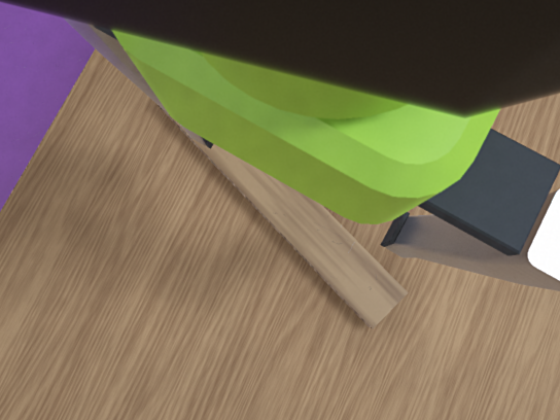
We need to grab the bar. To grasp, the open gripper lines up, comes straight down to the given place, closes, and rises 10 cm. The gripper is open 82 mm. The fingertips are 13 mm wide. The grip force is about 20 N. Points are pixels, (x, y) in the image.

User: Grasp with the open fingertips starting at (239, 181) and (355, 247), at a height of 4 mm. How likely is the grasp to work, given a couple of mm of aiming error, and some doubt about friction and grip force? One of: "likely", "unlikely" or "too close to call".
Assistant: unlikely
